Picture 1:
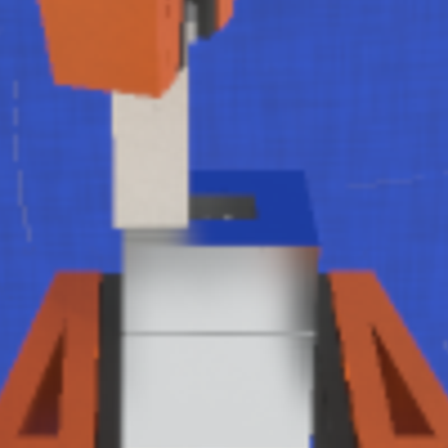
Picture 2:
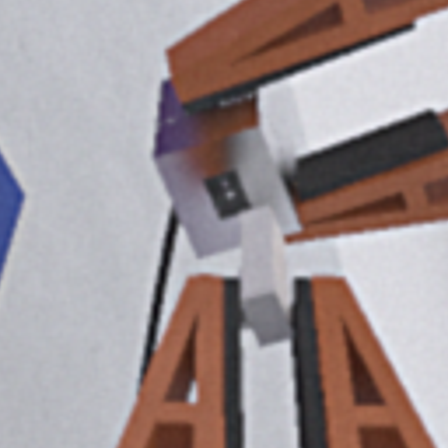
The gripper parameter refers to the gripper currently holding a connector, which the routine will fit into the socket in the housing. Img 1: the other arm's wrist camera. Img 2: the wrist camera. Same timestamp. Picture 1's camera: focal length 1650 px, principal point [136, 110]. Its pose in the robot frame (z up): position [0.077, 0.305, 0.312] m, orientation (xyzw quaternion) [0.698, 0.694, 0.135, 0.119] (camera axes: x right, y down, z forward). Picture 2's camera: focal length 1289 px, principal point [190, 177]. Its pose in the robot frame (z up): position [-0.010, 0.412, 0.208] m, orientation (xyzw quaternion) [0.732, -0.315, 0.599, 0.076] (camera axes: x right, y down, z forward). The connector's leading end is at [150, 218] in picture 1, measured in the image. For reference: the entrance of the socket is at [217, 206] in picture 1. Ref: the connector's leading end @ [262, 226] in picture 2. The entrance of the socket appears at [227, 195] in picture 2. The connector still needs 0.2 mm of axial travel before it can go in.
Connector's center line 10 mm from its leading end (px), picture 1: [150, 126]
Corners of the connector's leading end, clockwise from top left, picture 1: [115, 208], [186, 207], [187, 229], [114, 230]
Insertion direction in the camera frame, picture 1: [0.00, 0.91, 0.41]
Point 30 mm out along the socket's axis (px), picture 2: [226, 326]
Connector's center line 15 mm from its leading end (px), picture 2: [265, 289]
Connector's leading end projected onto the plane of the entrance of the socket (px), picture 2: [262, 225]
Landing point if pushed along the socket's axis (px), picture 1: [150, 220]
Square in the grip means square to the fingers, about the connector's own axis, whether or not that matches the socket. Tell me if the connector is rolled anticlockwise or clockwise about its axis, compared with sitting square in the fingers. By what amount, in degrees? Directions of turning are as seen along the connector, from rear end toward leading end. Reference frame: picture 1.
20 degrees anticlockwise
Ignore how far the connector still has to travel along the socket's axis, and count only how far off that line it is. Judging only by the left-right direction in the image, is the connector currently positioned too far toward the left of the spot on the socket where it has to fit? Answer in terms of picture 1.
Yes
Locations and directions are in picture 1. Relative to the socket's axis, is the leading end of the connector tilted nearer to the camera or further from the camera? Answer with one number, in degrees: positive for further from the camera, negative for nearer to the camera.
1
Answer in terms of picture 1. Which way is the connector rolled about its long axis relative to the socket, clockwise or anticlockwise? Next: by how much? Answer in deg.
0 degrees
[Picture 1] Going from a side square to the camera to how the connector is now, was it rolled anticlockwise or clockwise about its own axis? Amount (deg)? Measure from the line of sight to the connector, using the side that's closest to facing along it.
Unclear from this view: somewhere between 5 degrees clockwise and 24 degrees anticlockwise. I'd look again from closer, or from another side.
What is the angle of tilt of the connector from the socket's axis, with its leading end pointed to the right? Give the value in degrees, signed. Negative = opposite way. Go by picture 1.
1
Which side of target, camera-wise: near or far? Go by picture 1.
Near.
